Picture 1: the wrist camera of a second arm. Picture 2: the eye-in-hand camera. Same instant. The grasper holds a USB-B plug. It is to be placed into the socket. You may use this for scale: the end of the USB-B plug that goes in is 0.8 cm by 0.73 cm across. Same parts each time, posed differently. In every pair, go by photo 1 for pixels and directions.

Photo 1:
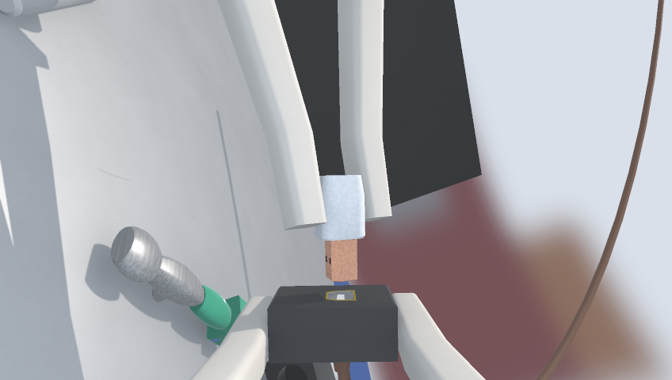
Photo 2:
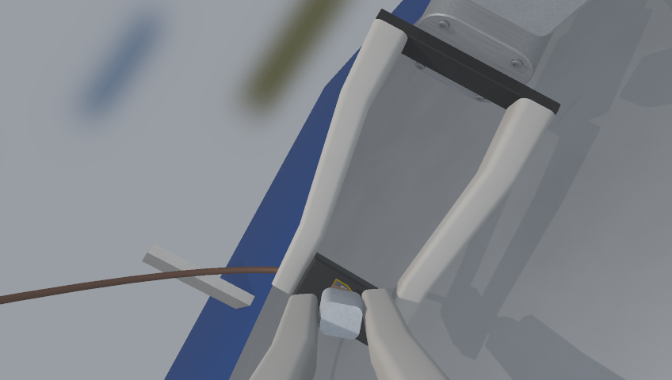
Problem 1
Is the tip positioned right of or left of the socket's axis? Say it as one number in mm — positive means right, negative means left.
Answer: 0.1

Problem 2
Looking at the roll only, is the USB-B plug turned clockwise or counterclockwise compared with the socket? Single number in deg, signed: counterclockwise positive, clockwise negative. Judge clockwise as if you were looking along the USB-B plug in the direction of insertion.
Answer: 20

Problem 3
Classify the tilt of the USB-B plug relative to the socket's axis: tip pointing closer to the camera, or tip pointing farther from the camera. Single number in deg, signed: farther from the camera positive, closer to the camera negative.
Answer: 0
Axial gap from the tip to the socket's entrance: 5.1 mm

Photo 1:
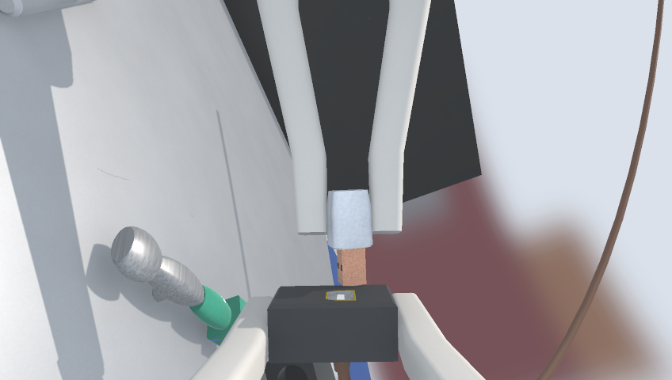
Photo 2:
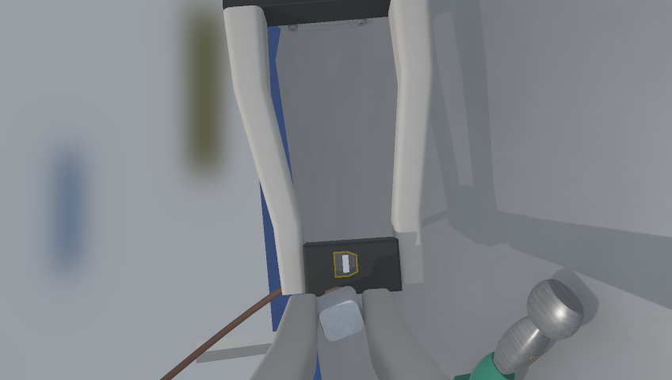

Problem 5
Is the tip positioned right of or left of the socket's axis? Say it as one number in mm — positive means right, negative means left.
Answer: 3.4

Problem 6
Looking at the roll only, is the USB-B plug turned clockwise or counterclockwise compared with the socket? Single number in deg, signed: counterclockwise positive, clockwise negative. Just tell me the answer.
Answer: 17

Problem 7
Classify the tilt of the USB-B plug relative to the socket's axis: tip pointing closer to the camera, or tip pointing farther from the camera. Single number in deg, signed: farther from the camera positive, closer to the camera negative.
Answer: 0
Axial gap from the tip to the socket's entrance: 0.2 mm

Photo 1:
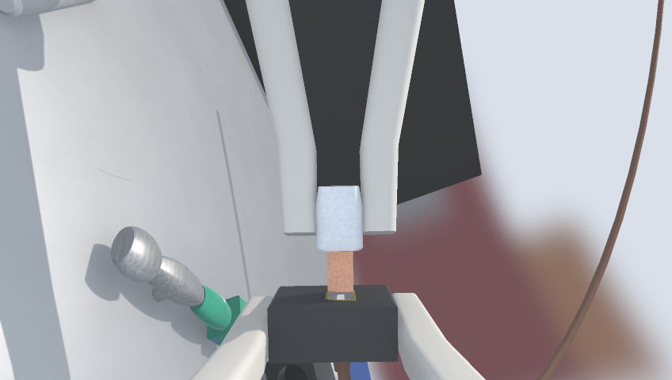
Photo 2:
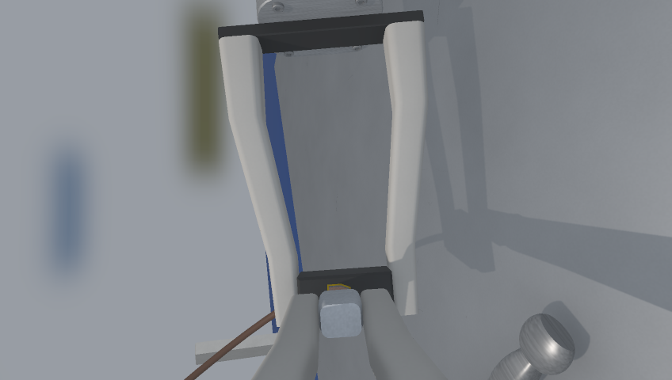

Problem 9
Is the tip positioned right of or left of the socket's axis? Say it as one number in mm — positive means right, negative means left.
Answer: 0.0

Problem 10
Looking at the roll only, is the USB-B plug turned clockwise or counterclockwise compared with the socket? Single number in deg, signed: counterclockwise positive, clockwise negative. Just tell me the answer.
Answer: 0

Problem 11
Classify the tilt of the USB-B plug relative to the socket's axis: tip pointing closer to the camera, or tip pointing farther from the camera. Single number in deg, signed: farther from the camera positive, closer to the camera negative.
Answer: 0
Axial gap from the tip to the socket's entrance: 2.0 mm

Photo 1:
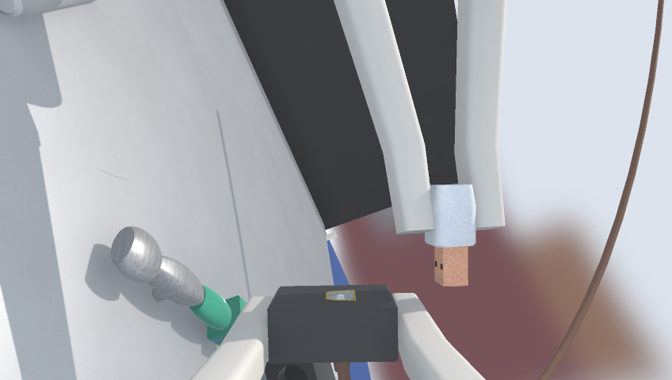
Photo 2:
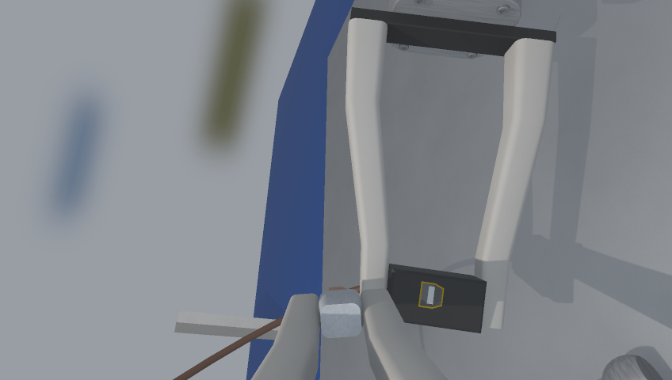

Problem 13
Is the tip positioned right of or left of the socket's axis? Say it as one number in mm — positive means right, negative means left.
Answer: 32.2

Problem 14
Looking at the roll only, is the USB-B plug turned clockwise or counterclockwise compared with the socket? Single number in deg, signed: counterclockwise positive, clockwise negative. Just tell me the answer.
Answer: 12

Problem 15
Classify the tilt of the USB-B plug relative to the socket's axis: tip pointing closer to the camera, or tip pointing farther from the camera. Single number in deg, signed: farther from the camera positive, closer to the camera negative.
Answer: 0
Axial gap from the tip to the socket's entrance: 1.6 mm

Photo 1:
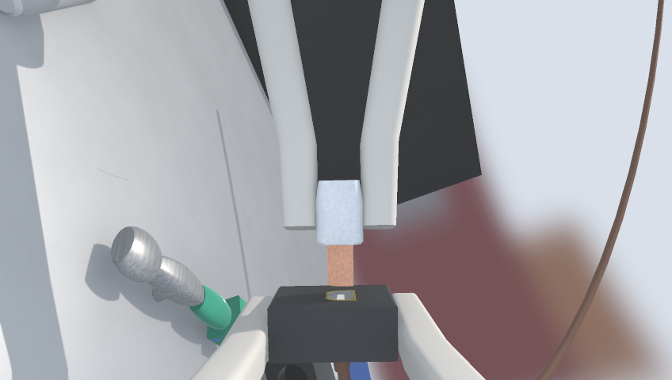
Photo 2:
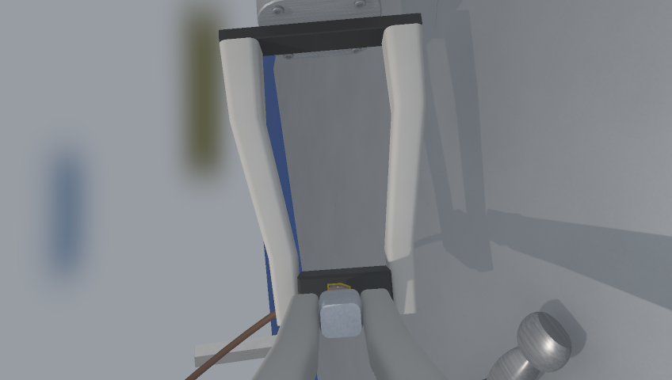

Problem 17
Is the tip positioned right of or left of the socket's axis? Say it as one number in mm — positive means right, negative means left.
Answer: 0.0

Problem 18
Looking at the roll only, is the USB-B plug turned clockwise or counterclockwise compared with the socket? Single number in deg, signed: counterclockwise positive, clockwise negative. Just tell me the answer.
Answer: 0

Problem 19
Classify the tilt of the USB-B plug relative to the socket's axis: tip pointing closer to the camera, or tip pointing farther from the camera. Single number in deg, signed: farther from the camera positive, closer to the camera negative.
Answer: 0
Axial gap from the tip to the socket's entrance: 3.6 mm
